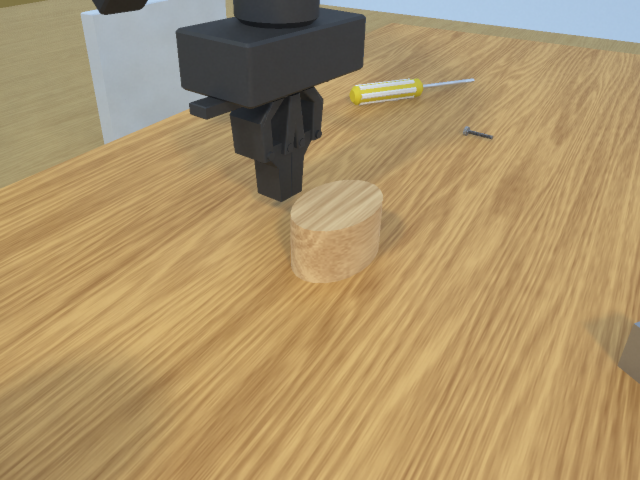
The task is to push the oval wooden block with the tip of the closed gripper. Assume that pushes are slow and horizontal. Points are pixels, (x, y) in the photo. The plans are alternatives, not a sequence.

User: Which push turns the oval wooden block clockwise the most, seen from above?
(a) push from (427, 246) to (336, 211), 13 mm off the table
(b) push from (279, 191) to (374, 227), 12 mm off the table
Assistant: (b)

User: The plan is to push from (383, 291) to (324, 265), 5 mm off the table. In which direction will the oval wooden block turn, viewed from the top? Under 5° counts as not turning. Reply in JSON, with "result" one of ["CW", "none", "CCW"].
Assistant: {"result": "CW"}

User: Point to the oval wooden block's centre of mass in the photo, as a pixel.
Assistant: (337, 228)

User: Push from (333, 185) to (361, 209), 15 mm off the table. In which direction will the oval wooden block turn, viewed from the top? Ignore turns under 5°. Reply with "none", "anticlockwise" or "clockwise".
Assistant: clockwise

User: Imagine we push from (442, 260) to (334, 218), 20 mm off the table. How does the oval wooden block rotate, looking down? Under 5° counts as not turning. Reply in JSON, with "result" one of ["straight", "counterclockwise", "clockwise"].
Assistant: {"result": "straight"}

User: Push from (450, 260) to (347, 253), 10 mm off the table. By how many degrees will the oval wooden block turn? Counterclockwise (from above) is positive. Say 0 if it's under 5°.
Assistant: -16

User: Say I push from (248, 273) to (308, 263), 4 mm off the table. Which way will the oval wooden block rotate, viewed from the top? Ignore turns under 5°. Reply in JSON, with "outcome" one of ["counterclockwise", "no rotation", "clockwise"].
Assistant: {"outcome": "counterclockwise"}

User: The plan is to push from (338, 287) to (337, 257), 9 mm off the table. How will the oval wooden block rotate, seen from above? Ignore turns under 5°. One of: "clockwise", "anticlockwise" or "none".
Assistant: none

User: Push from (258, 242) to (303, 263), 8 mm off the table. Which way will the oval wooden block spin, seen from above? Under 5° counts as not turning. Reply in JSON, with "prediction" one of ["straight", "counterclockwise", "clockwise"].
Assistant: {"prediction": "counterclockwise"}

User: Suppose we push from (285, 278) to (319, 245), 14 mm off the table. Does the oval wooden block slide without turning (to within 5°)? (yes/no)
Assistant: yes
